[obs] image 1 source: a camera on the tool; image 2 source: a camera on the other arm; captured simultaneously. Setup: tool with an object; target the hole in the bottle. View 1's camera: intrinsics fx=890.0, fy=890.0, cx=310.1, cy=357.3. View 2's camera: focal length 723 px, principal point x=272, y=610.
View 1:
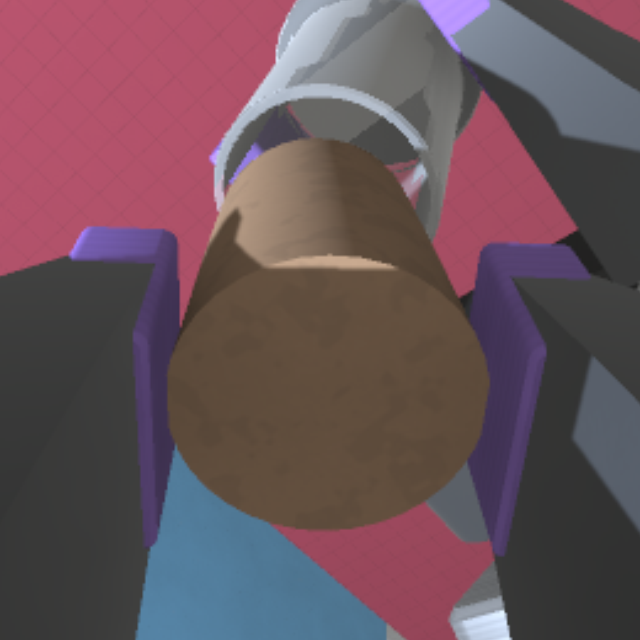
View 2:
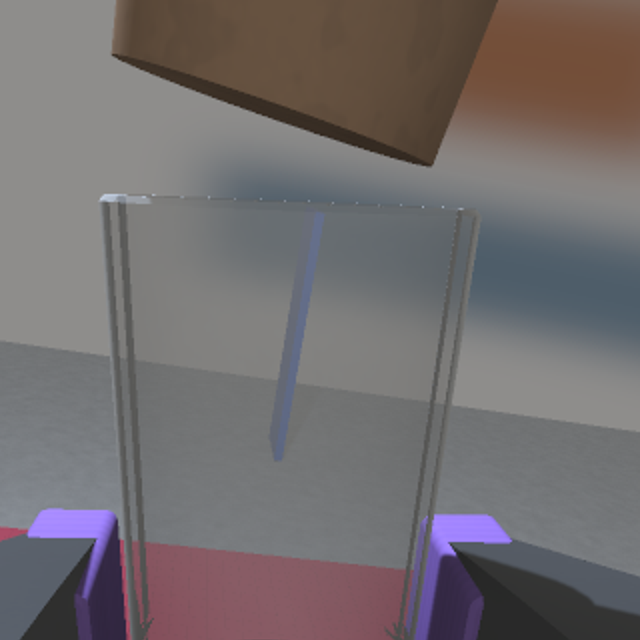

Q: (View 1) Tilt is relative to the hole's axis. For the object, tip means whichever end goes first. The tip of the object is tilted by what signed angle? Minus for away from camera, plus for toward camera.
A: -11°
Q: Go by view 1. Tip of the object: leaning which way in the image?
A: Left
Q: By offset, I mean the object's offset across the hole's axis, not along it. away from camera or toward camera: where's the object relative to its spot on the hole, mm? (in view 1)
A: away from camera, 1.8 mm
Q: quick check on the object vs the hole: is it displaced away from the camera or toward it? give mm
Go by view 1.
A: away from the camera, 1.8 mm
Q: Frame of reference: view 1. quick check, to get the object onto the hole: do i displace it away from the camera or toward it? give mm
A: toward the camera, 1.8 mm
